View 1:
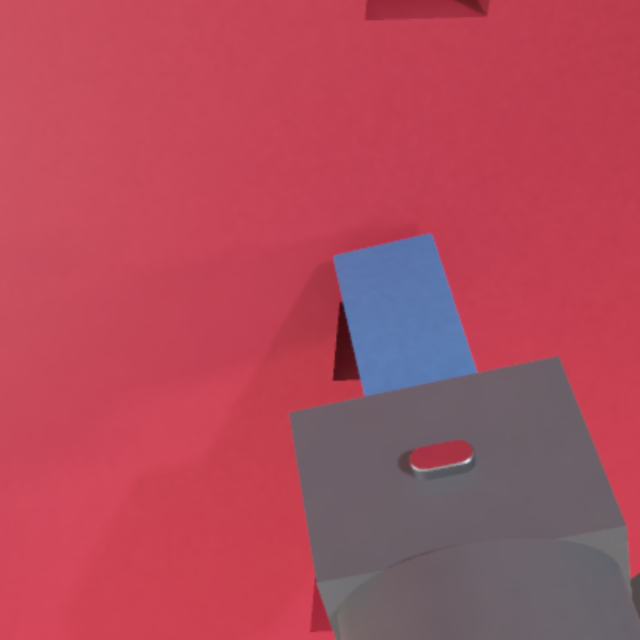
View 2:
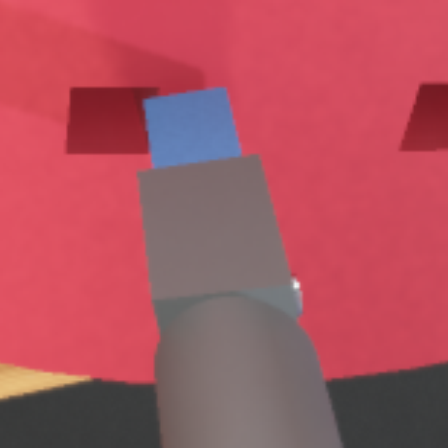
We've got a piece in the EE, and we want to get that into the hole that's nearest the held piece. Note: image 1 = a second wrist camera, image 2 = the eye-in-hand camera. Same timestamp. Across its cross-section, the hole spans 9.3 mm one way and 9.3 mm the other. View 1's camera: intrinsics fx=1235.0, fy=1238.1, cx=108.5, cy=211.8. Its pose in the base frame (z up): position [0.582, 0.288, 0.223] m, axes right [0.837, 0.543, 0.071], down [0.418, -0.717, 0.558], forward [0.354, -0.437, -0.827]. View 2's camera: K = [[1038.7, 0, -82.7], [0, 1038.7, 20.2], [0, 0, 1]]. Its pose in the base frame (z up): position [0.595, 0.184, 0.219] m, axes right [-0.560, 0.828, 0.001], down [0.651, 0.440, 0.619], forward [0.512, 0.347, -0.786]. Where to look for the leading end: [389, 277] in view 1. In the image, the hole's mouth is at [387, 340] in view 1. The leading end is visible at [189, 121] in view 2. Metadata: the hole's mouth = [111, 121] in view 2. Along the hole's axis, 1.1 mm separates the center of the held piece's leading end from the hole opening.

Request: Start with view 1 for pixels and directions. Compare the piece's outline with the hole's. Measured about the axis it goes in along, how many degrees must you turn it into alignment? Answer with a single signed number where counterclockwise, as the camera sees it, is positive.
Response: -15.2 degrees

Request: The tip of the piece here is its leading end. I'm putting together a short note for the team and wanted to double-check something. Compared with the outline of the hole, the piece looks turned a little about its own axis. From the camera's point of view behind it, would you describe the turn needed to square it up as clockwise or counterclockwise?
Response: Clockwise

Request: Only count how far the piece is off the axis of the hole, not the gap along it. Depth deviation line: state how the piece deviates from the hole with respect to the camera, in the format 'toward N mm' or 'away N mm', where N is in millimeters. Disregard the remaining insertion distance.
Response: toward 8 mm

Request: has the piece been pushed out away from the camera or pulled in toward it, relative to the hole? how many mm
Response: pulled in toward the camera, 8 mm

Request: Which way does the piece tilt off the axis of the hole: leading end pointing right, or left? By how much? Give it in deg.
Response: Right, 1.2 deg

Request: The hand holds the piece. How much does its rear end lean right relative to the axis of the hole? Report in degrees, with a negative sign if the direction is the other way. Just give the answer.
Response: -1.2

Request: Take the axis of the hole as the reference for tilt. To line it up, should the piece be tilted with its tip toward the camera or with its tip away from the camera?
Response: Tilt it 5.3° with its tip away from the camera.

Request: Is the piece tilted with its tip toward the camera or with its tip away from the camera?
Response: It's tilted 5.3° with its tip toward the camera.
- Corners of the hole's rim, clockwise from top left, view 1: [339, 301], [444, 299], [433, 378], [332, 380]
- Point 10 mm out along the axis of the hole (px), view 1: [409, 418]
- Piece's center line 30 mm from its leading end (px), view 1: [471, 578]
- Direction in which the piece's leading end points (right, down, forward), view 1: [-0.01, -0.64, 0.77]
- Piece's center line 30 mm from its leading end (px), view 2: [233, 356]
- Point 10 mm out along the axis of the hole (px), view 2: [126, 186]
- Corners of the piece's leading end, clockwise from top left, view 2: [145, 98], [223, 86], [232, 143], [157, 154]
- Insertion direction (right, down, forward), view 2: [0.00, -0.56, 0.83]
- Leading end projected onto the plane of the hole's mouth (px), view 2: [187, 114]
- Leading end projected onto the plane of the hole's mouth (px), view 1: [386, 269]
